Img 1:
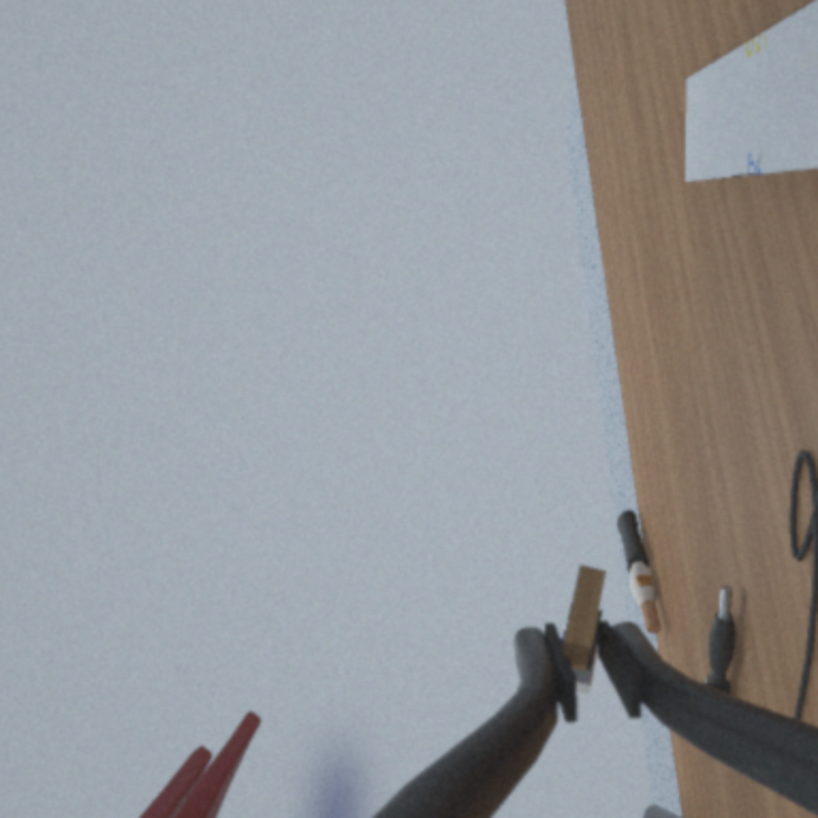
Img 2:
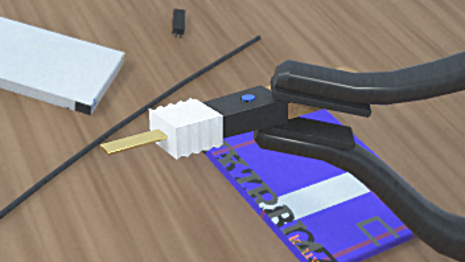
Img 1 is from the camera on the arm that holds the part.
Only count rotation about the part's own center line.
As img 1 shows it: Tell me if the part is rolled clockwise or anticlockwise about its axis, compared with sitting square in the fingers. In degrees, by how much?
Clockwise, 18 degrees
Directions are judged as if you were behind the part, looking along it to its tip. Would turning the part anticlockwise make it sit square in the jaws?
Yes
